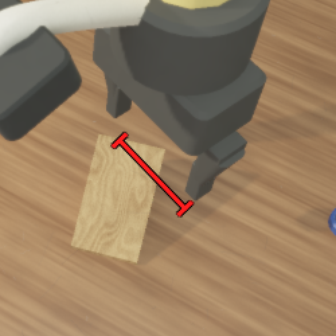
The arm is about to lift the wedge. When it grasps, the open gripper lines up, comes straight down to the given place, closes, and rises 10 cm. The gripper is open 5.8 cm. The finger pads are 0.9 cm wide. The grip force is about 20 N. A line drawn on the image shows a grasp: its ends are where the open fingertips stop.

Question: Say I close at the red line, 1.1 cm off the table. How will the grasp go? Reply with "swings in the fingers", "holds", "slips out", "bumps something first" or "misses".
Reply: slips out
